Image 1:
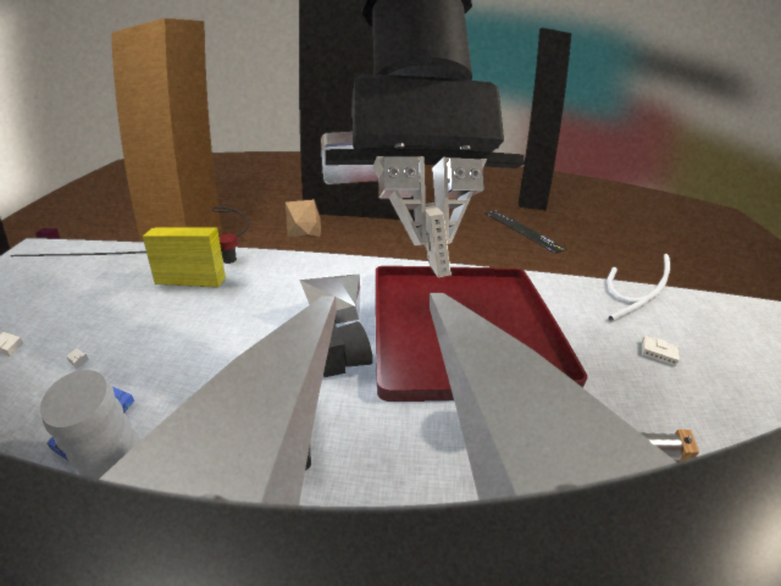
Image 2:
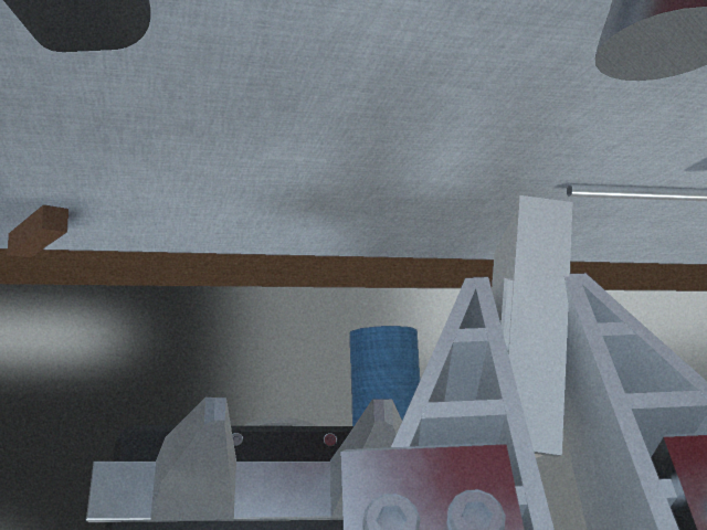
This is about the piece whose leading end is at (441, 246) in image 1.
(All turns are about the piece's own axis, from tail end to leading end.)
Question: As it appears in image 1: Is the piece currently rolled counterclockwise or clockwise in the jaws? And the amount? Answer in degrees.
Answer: 10.7° counterclockwise
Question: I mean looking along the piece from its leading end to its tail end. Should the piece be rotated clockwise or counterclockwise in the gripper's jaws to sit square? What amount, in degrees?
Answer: 10.7° clockwise
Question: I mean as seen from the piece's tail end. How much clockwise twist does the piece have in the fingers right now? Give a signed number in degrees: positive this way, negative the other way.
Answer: 10.7
